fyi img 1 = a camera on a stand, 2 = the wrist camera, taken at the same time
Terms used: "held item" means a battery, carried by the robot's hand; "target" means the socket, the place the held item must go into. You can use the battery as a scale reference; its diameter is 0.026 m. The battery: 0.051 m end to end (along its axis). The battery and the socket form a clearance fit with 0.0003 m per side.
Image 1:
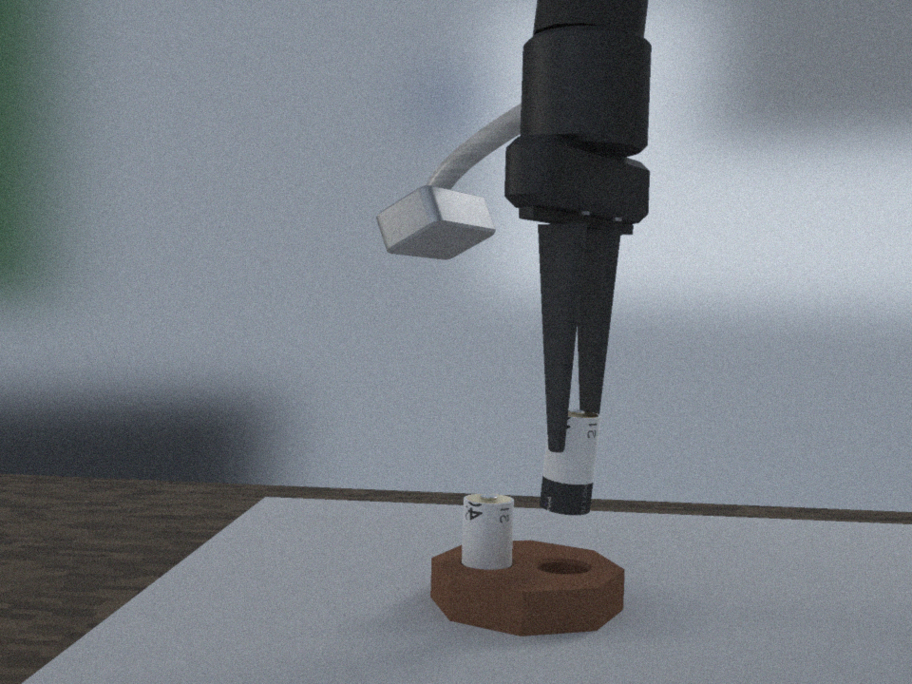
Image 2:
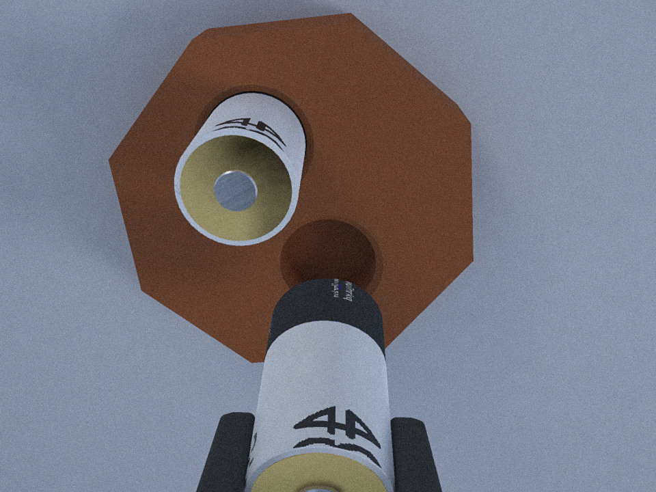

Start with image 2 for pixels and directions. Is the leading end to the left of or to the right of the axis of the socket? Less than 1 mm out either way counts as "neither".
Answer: neither
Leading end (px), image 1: (564, 508)
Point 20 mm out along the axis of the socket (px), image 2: (326, 303)
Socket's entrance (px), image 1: (562, 565)
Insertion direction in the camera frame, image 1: [-0.03, 1.00, 0.04]
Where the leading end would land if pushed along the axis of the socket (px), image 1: (562, 565)
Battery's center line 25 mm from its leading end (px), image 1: (570, 460)
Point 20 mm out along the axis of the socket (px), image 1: (563, 527)
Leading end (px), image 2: (327, 324)
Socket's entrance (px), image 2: (327, 266)
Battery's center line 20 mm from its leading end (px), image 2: (324, 382)
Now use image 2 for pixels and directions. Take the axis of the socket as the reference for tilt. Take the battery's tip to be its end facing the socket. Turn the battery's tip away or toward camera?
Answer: away
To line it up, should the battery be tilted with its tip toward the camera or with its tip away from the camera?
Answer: Tilt it 5° with its tip away from the camera.
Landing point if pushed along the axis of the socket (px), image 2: (328, 266)
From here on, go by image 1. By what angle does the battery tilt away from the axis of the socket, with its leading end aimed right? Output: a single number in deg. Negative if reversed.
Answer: -4
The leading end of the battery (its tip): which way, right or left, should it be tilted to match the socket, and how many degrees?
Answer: Right, 4°
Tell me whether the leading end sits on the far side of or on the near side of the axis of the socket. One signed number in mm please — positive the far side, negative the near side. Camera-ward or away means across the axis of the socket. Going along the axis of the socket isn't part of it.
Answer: 0.2
